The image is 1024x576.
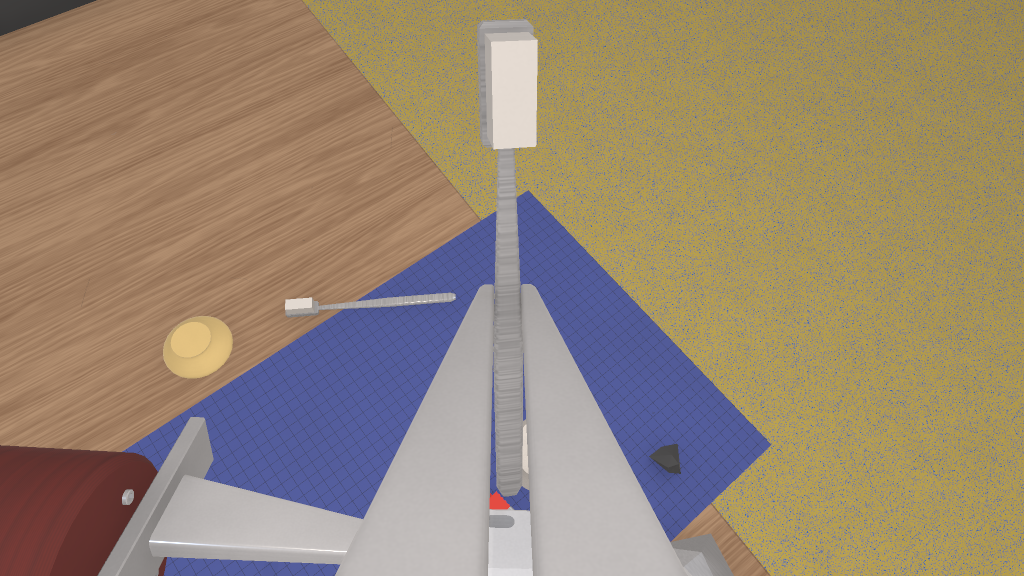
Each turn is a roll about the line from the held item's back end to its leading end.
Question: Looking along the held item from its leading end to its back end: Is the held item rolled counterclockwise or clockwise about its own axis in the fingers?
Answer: Clockwise
